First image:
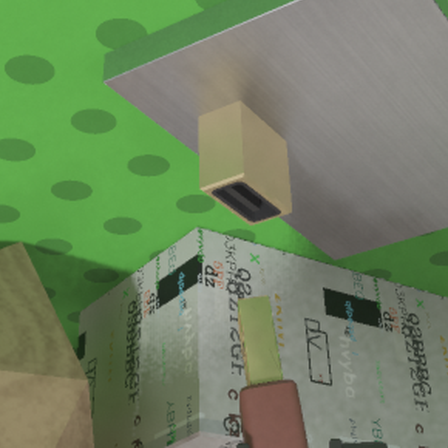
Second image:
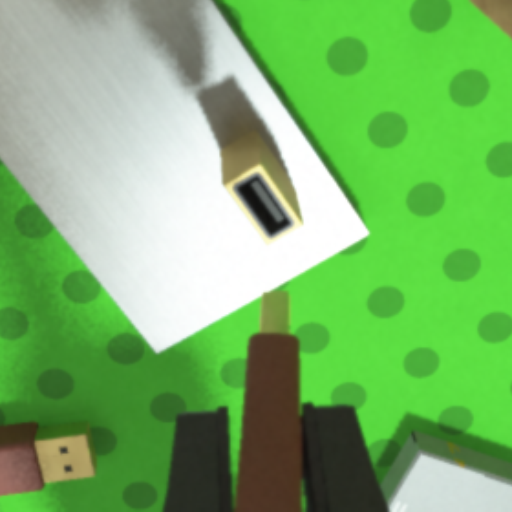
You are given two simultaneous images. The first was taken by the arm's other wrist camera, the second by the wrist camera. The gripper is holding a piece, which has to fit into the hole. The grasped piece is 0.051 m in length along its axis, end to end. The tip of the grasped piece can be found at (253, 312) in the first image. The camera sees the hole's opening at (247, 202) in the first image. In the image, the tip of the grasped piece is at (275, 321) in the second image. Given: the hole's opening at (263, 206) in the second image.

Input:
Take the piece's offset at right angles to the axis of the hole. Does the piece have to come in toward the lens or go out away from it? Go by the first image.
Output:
out
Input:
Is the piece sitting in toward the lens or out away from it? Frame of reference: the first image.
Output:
in
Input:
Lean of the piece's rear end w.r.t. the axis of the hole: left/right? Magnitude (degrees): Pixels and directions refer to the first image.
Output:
6.2° right
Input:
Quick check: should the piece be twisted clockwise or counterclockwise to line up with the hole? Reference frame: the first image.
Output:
counterclockwise
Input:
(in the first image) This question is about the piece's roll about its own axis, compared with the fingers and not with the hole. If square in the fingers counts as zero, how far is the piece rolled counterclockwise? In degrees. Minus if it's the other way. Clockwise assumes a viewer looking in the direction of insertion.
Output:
-0.1
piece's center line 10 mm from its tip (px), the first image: (264, 382)
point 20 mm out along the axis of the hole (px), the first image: (253, 319)
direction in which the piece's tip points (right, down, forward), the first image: [-0.15, -0.77, 0.62]
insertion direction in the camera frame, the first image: [-0.04, -0.77, 0.64]
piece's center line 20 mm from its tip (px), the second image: (273, 410)
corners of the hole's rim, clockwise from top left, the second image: (235, 187), (257, 174), (292, 223), (270, 236)
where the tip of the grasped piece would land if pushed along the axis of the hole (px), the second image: (265, 246)
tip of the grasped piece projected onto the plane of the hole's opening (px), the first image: (246, 176)
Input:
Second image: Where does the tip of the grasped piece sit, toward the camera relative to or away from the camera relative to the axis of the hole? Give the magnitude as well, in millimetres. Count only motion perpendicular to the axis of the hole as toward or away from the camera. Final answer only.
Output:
9 mm away
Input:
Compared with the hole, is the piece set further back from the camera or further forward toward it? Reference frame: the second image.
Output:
Further back
